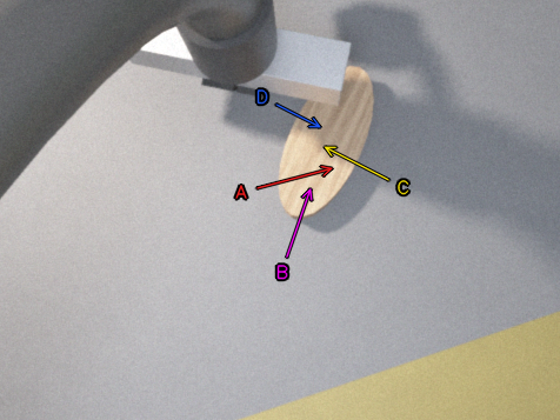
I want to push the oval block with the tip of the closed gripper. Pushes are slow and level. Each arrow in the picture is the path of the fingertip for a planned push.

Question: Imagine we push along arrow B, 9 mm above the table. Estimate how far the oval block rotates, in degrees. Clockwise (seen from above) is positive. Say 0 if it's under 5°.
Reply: 0
